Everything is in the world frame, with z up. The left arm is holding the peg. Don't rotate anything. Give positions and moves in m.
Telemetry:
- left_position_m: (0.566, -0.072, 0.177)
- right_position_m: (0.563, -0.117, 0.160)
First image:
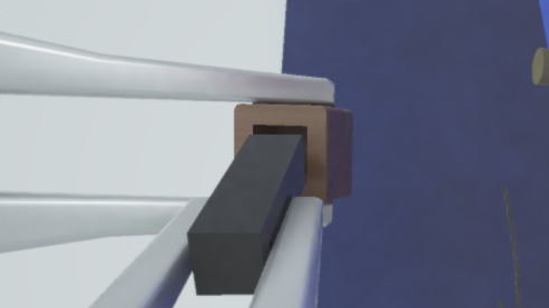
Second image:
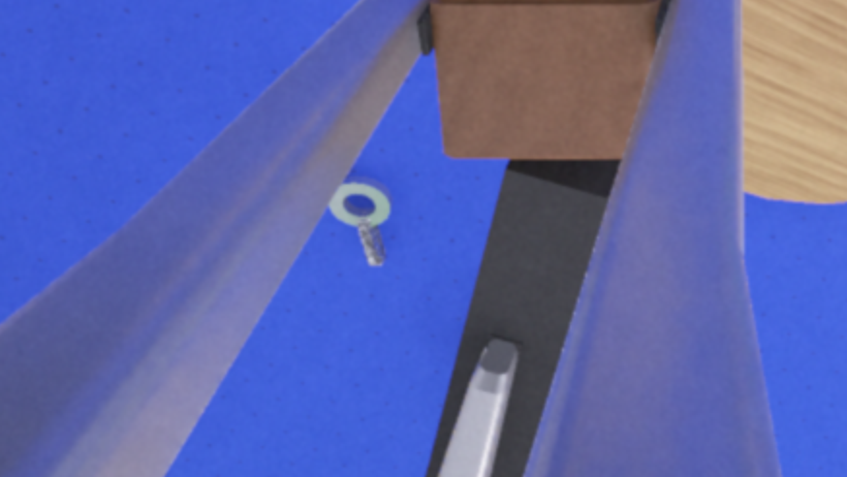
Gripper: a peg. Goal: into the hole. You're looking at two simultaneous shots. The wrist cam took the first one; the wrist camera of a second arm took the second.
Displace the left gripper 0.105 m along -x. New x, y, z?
(0.461, -0.072, 0.177)
